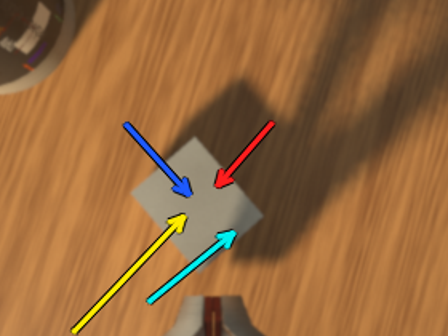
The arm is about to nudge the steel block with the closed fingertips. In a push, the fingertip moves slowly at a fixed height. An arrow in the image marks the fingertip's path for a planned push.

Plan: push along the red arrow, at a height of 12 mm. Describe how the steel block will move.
It slides along with almost no turn.
